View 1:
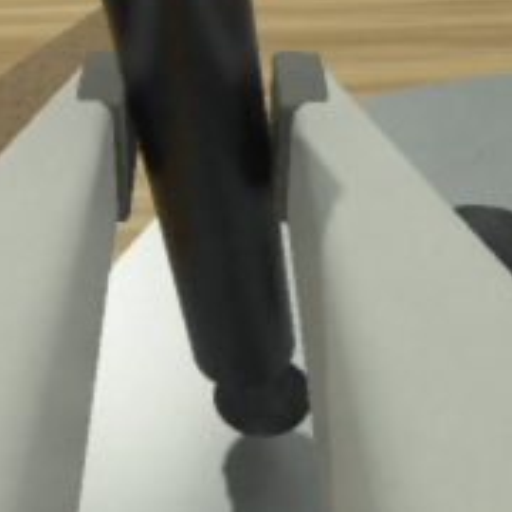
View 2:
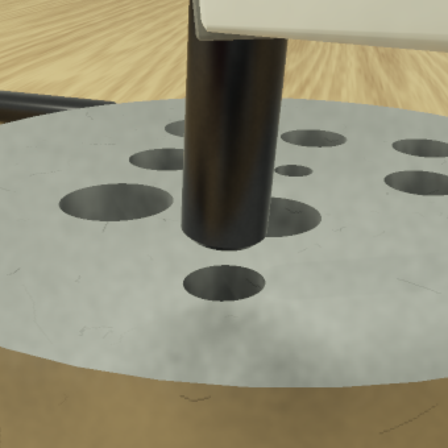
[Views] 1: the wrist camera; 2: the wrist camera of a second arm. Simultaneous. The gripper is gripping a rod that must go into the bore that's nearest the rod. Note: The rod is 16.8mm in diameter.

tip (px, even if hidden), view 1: (244,348)
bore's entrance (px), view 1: (262,394)
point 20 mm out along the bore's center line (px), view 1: (259,312)
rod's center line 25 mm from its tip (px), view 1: (224,244)
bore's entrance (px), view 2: (224,282)
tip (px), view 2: (224,233)
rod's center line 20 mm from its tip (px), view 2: (231,136)
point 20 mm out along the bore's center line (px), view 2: (222,190)
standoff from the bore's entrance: 0.0121 m
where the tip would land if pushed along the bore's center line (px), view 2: (225,288)
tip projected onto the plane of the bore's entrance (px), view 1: (247,396)

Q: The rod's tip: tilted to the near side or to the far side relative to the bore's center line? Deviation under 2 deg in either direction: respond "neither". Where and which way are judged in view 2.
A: far side

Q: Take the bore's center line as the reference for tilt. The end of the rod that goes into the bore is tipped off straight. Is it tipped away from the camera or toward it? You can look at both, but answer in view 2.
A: away

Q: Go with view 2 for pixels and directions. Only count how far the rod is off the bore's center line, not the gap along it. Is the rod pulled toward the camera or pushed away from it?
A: pulled

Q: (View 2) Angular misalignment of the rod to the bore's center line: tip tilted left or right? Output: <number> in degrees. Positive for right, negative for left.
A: -4.7

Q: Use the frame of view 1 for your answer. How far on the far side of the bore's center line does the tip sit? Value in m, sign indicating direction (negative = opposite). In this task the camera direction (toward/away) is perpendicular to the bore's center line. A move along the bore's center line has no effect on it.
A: -0.0004
